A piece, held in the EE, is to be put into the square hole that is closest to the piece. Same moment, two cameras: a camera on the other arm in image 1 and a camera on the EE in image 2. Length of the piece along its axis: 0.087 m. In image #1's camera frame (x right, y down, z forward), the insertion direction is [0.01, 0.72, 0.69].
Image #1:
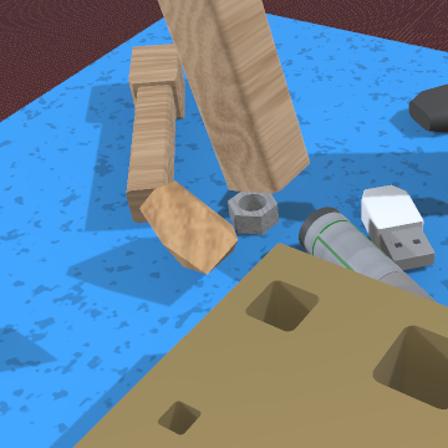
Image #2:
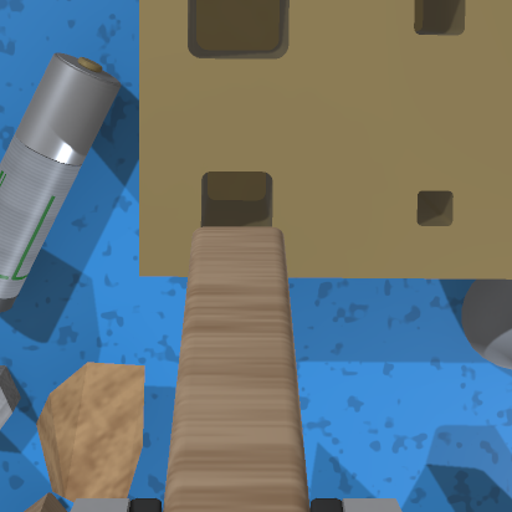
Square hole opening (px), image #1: (282, 305)
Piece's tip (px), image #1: (269, 175)
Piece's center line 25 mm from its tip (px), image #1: (221, 34)
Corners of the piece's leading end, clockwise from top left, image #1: (225, 189), (262, 157), (313, 160), (276, 194)
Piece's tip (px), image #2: (238, 266)
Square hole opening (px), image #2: (236, 206)
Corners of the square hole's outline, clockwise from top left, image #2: (201, 171), (272, 171), (272, 242), (200, 241)
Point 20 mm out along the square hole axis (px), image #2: (236, 240)
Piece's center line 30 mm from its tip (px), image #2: (237, 449)
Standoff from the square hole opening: 0.032 m
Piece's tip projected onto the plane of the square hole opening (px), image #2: (237, 206)
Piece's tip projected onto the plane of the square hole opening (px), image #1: (282, 305)

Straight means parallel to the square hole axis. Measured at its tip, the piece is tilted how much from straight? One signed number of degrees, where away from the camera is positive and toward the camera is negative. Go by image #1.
-9.7°

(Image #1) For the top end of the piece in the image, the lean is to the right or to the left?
left

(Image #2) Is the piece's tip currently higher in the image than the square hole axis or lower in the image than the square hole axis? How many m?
0.000 m
